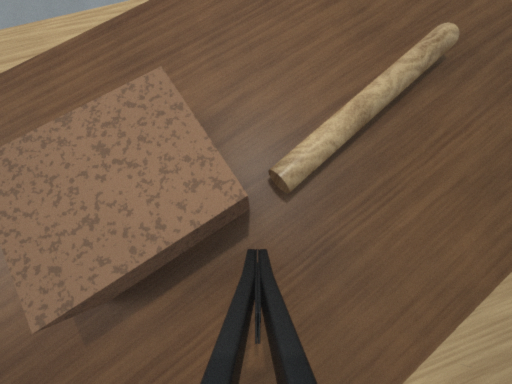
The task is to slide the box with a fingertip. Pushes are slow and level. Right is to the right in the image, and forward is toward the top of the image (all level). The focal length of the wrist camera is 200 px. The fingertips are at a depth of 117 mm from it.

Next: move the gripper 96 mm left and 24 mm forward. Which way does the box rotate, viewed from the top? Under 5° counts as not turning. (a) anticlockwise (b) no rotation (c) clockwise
c
